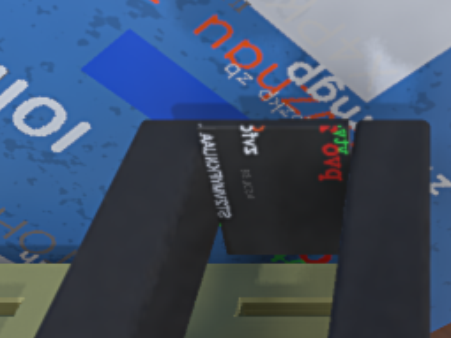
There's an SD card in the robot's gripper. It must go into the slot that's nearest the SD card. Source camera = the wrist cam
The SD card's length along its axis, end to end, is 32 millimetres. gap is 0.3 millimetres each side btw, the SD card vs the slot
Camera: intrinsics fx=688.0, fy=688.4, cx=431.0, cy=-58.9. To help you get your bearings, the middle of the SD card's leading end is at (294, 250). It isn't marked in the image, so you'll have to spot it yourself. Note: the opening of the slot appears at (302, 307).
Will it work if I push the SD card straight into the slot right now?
Yes. It's lined up and straight, so push it straight in.
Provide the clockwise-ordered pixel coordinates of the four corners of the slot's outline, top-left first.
(241, 300), (366, 300), (365, 314), (238, 314)
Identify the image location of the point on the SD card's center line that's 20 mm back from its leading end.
(281, 174)
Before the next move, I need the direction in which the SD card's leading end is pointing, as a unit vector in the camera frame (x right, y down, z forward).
[0.00, 0.86, 0.50]
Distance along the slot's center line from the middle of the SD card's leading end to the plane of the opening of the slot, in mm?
17.1 mm
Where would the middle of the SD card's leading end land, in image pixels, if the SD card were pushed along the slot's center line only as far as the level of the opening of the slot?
(302, 305)
